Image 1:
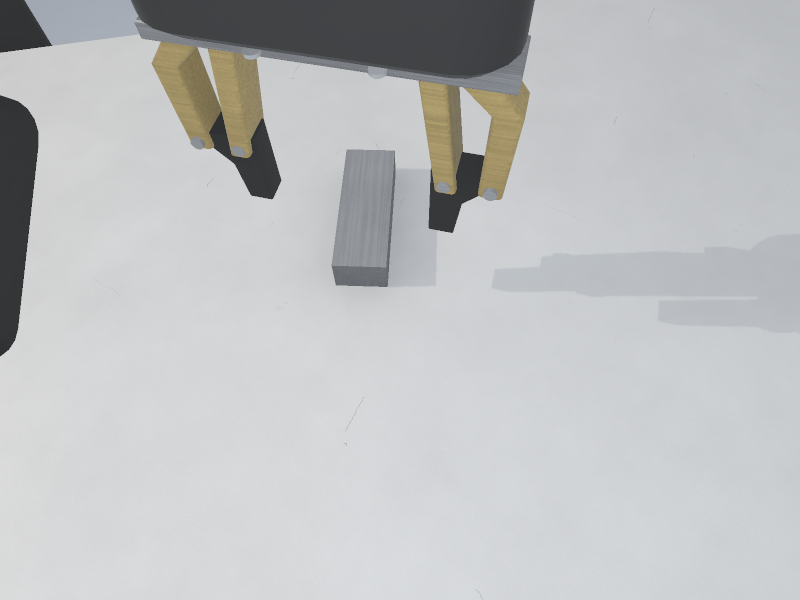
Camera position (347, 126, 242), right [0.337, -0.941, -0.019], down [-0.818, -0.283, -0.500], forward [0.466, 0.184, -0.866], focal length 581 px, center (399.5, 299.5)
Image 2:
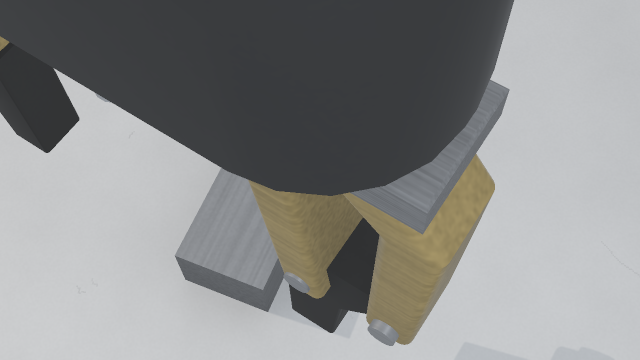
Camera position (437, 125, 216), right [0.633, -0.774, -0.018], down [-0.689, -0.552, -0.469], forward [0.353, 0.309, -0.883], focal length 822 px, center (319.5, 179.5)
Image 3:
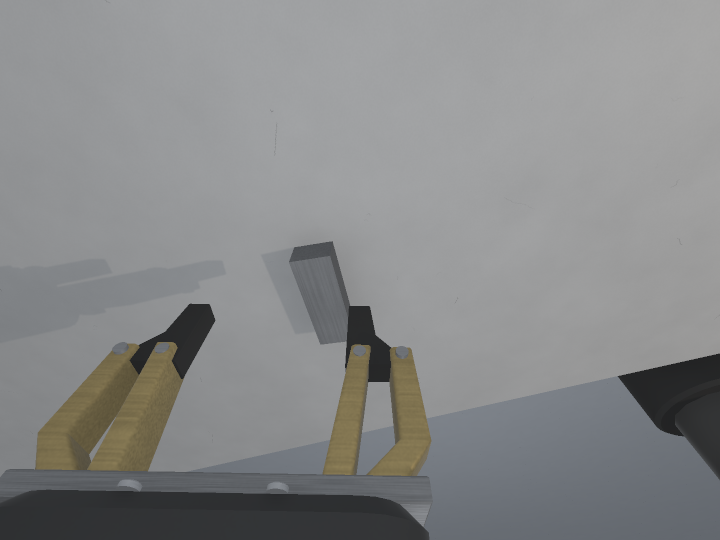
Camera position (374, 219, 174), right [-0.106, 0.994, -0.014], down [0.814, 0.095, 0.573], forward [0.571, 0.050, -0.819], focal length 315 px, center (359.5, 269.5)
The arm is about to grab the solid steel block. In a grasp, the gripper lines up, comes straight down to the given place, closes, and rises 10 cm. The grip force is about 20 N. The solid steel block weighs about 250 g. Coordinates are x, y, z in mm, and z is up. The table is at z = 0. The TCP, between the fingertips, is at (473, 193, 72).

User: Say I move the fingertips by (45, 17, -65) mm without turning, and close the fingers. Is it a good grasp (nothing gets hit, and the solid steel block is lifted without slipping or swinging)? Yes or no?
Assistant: Yes

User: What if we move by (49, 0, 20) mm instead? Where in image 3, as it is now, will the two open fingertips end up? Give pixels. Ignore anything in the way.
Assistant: (212, 417) and (338, 419)

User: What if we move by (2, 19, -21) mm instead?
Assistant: (269, 289) and (388, 291)

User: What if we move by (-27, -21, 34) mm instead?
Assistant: (82, 319) and (281, 321)

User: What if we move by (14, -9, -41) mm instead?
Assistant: (228, 281) and (333, 282)

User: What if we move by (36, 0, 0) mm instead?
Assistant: (224, 365) and (342, 367)

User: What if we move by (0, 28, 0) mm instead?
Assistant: (277, 318) and (412, 320)

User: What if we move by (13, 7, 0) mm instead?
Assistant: (232, 334) and (360, 336)
